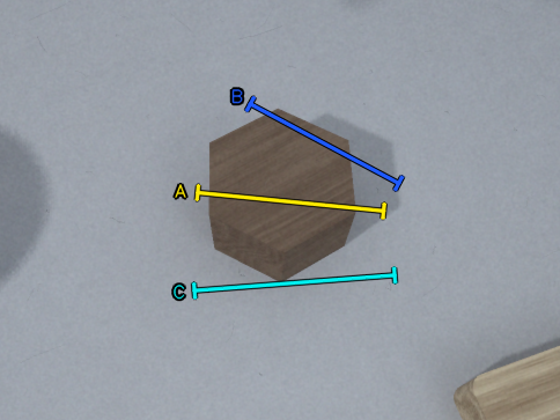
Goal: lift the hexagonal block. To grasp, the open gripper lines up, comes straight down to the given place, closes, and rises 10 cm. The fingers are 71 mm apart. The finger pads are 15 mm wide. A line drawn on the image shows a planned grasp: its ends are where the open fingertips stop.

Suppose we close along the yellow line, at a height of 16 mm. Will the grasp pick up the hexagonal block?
Yes
